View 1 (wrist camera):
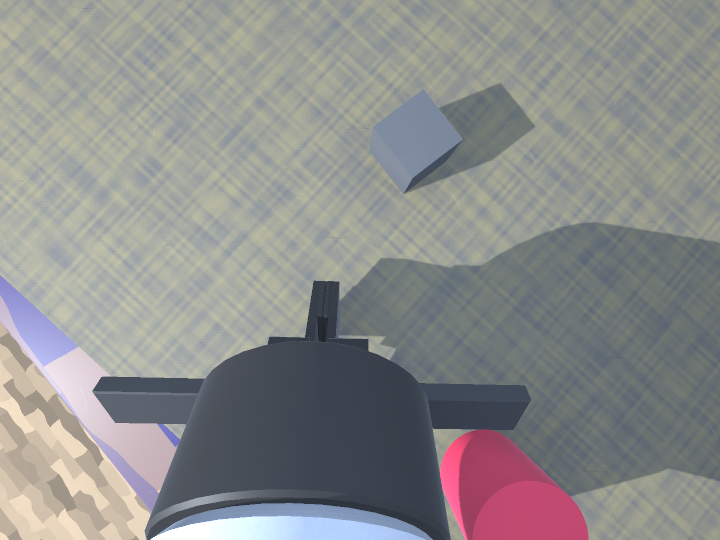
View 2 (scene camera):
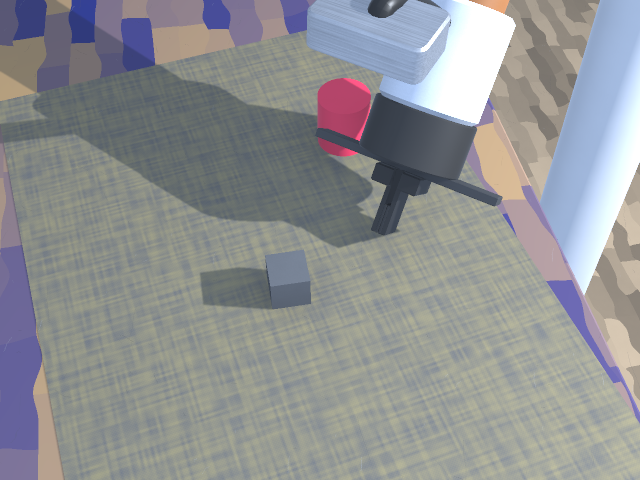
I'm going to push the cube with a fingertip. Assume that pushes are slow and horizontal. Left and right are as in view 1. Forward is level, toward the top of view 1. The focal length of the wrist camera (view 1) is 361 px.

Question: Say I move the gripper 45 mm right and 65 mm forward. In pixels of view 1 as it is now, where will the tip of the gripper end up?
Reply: [429, 153]

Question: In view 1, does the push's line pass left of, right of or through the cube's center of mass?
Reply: Right of it

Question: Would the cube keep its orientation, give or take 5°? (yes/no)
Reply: no
